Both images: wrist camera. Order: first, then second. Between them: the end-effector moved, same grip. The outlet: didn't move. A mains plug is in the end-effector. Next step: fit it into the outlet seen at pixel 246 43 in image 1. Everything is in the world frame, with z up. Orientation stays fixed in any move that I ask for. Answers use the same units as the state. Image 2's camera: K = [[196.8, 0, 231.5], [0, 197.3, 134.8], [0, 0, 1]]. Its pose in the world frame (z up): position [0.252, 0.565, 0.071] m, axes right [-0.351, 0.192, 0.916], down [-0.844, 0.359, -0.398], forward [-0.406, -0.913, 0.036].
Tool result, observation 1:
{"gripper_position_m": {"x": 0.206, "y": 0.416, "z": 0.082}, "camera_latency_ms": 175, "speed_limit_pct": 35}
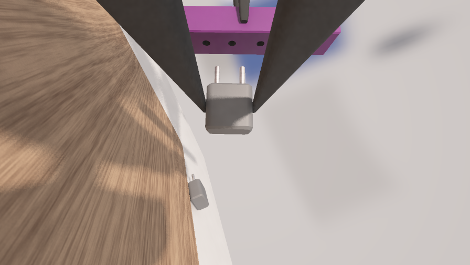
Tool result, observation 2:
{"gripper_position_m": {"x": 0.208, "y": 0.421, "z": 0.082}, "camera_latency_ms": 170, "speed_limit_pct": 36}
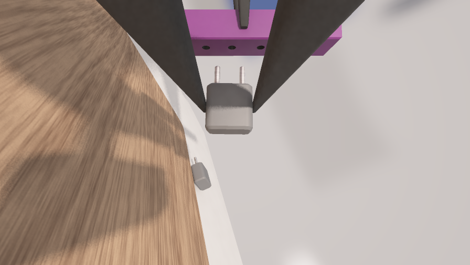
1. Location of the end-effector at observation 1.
{"x": 0.206, "y": 0.416, "z": 0.082}
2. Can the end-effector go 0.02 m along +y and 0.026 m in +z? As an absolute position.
{"x": 0.208, "y": 0.441, "z": 0.108}
